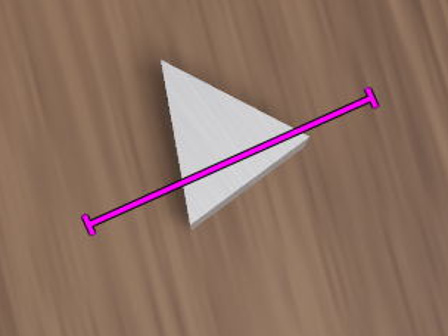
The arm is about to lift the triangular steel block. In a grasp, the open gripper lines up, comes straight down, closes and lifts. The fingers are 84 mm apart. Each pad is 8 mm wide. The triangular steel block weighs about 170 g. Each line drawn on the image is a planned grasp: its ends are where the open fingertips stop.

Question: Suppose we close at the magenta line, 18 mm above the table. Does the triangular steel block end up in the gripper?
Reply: Yes.
